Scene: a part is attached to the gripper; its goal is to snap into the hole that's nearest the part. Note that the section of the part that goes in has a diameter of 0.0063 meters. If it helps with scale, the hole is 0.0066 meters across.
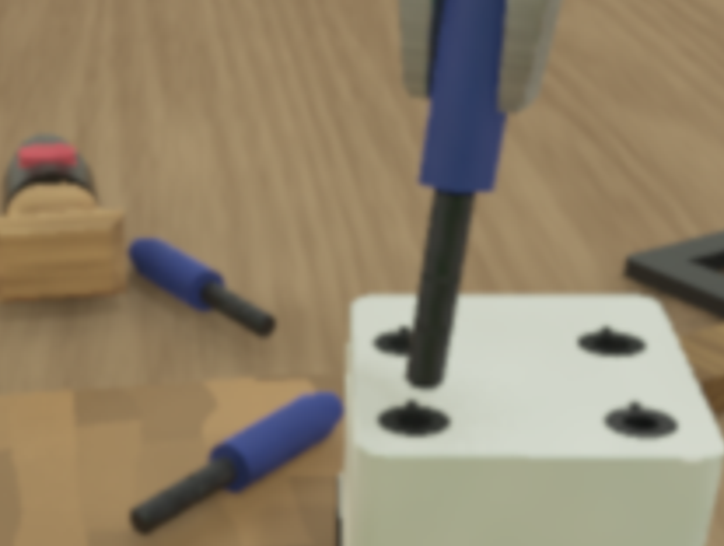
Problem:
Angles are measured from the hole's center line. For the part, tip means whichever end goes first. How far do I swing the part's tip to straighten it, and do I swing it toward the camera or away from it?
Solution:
9°, away from the camera
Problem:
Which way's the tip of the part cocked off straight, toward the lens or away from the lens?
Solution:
Toward
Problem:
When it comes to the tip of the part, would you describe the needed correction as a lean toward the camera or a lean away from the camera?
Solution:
Away
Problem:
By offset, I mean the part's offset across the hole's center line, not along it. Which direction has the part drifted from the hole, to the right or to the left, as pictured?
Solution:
It has drifted to the right.
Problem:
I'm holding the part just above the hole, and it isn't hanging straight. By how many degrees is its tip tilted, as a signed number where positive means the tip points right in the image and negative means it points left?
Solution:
-4°
